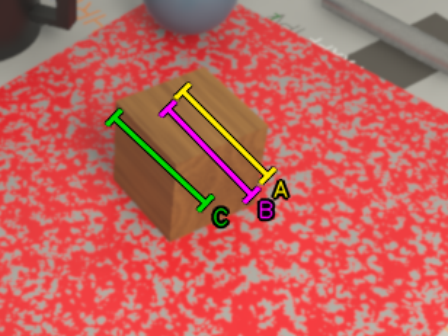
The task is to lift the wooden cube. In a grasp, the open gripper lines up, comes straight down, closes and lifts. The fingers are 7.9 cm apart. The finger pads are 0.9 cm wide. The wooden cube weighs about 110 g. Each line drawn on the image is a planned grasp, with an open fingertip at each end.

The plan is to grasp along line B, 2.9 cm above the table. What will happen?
It's held firmly, and lifts cleanly.
